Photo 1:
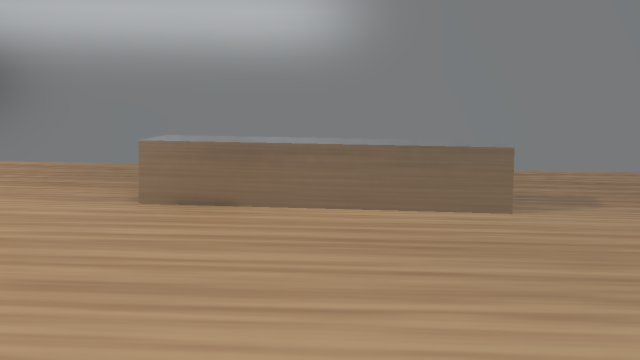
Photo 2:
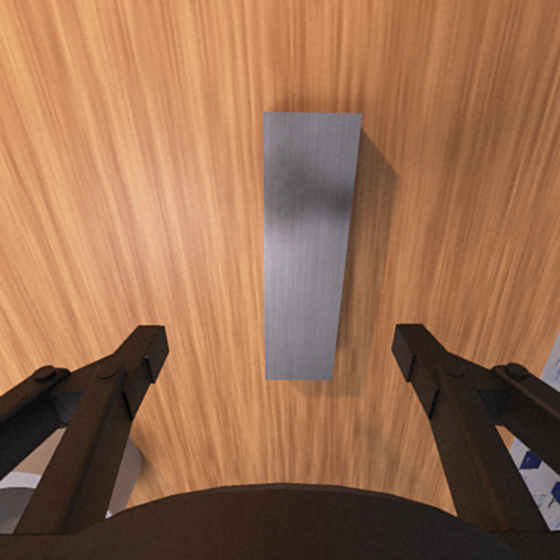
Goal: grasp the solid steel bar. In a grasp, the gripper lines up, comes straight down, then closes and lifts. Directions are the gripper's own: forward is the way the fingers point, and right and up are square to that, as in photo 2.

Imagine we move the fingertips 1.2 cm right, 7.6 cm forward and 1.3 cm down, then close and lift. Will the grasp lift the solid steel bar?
Yes.
